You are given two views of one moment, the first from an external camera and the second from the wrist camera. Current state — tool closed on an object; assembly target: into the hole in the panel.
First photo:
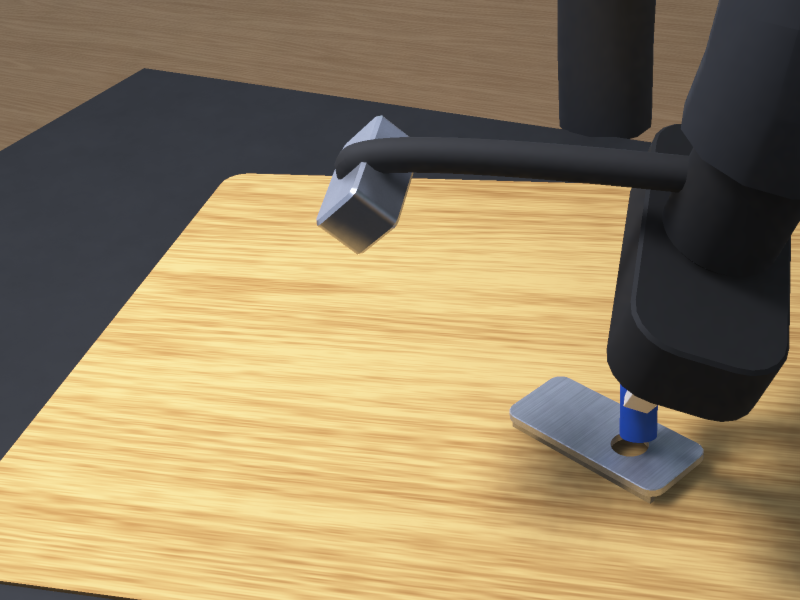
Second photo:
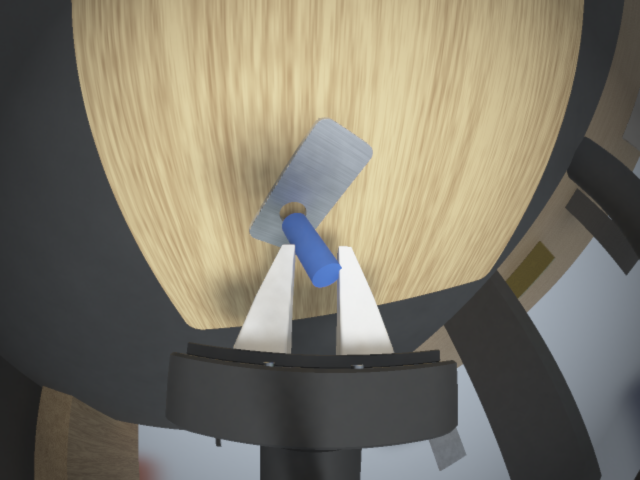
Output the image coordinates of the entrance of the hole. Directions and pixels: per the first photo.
(629, 444)
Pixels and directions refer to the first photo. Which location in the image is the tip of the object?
(638, 434)
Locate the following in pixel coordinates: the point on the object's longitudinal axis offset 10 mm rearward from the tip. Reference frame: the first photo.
(638, 414)
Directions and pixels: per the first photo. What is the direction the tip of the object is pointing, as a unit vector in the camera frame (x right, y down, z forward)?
[0.05, 0.94, 0.34]
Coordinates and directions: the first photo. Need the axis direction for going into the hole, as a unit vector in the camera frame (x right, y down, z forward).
[0.10, 0.84, 0.54]
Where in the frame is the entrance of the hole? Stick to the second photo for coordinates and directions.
(293, 213)
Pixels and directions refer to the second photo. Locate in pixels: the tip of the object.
(294, 224)
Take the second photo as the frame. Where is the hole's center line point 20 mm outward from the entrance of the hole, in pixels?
(297, 234)
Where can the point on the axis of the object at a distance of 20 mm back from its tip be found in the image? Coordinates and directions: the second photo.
(307, 244)
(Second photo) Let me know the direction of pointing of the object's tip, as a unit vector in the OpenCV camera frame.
[-0.42, -0.61, 0.67]
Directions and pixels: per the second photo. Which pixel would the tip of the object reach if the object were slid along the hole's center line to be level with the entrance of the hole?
(293, 218)
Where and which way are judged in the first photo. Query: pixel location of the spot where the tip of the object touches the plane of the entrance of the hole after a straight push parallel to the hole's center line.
(638, 444)
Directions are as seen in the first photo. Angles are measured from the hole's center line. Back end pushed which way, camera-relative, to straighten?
Toward the camera.
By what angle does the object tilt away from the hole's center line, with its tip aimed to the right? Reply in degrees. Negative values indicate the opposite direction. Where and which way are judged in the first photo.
-1
